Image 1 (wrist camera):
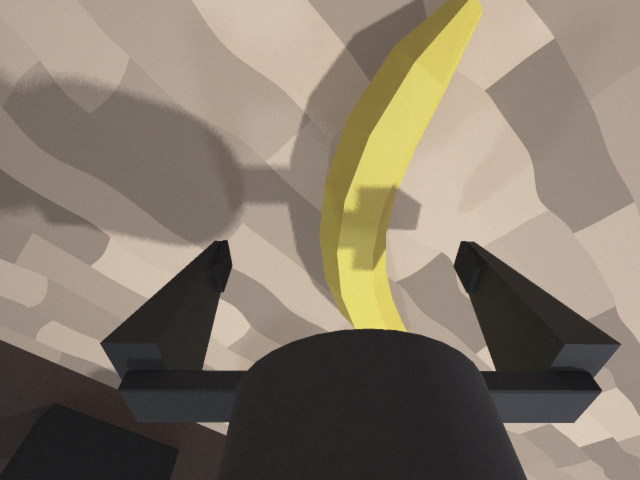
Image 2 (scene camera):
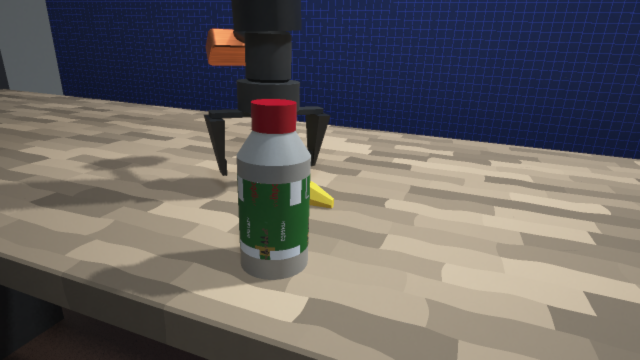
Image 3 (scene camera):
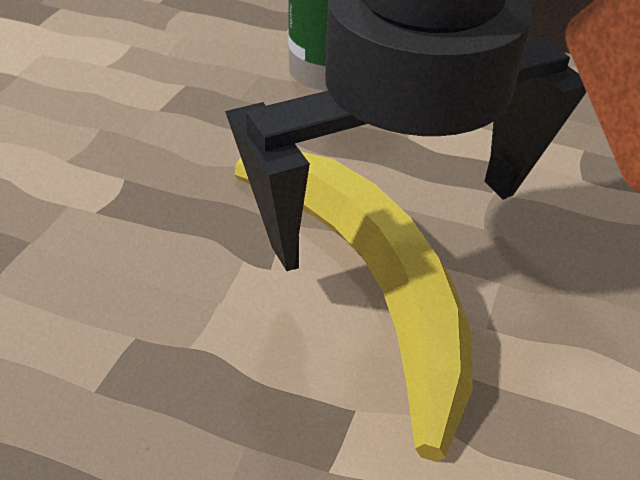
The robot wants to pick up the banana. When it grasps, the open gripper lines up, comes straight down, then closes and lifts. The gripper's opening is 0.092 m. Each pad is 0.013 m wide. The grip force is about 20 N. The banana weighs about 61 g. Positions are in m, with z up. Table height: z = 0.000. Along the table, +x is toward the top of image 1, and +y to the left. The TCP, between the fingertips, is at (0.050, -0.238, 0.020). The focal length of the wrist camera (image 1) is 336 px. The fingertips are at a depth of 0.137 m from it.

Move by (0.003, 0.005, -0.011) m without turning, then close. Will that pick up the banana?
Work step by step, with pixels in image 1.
Open fingertips: (223, 231) and (439, 231)
Their height above the table: 0.009 m
Way in: clear.
The fingers overlap it by 0.015 m from their tips.
Width at the pads: 0.028 m
Once gripped, the pads press on it head-on.
Weight: about 61 g
Center of mass: (371, 233), 0.008 m horizontally from the middle of where it's gripped
The pads can hold that.
Answer: Yes
